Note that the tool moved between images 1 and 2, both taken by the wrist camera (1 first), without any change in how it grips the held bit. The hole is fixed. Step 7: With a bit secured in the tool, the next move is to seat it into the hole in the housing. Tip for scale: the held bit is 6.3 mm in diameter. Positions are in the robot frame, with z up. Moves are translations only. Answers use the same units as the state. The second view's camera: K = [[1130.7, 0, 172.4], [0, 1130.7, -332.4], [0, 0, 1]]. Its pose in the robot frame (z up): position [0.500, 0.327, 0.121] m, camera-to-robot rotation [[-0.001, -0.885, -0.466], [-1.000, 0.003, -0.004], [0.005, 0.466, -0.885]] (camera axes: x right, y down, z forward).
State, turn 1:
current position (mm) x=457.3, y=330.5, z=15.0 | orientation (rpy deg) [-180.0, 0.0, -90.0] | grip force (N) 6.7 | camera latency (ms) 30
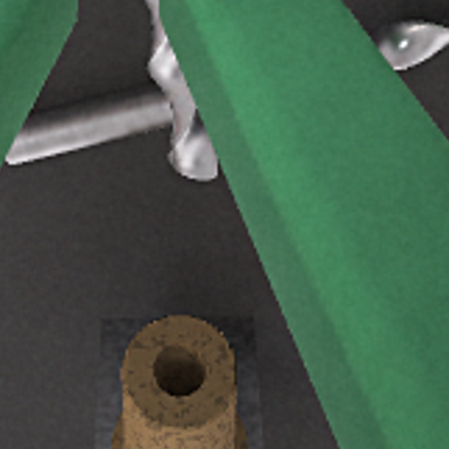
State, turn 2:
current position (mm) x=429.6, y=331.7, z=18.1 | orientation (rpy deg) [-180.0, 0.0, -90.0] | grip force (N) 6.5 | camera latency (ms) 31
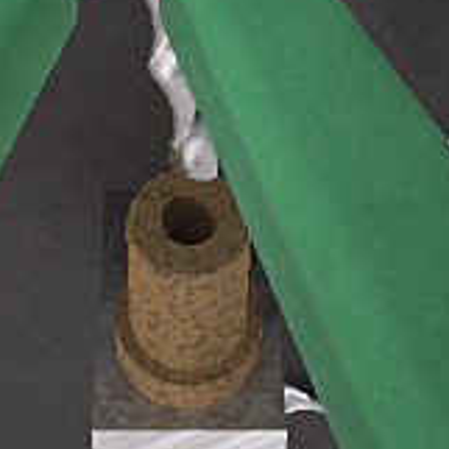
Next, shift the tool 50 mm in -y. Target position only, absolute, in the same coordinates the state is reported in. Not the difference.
x=429.6, y=281.7, z=18.1
